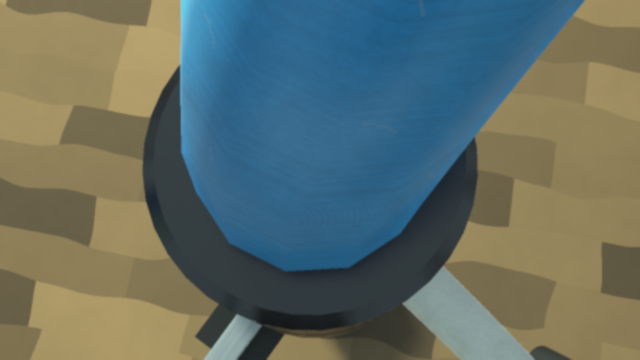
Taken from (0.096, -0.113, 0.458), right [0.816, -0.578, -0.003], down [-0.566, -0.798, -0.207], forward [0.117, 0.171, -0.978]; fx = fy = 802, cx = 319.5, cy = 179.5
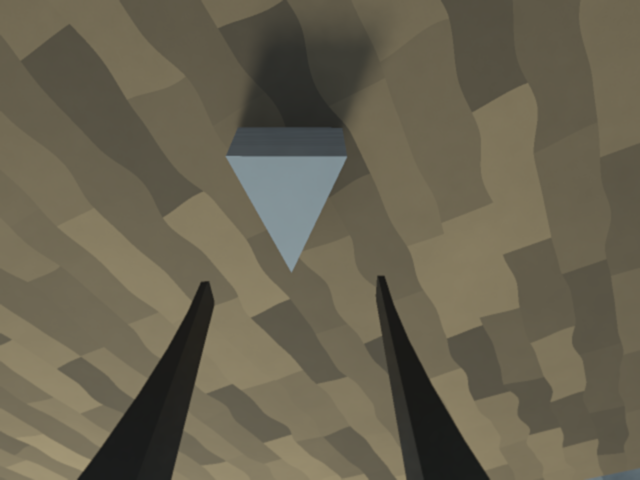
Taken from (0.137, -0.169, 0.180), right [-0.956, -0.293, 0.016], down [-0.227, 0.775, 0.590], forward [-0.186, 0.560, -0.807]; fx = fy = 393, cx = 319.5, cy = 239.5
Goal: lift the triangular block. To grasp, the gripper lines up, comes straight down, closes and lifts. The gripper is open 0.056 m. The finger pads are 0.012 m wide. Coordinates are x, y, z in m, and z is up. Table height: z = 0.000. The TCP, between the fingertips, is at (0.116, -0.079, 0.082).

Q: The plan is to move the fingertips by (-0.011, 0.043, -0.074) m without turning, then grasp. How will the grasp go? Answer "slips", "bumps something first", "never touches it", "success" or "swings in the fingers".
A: never touches it

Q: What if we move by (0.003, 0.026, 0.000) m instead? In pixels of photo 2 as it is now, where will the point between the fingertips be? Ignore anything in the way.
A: (268, 336)

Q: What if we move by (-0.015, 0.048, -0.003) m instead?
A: (299, 371)

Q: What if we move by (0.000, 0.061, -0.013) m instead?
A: (260, 363)

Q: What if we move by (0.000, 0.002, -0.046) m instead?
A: (296, 218)

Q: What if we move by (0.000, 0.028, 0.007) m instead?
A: (273, 355)

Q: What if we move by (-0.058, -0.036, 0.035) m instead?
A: (555, 331)

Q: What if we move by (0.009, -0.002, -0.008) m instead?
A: (271, 262)

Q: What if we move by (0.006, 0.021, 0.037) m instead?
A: (251, 423)
